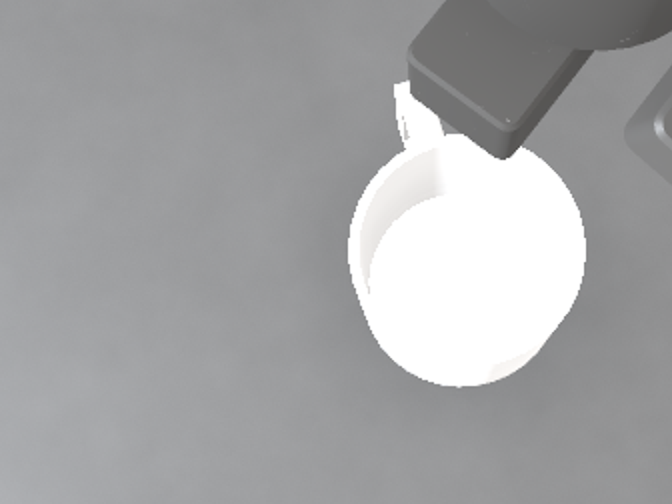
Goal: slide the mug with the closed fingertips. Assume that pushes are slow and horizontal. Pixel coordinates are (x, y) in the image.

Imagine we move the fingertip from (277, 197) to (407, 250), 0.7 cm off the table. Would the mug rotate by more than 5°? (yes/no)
no
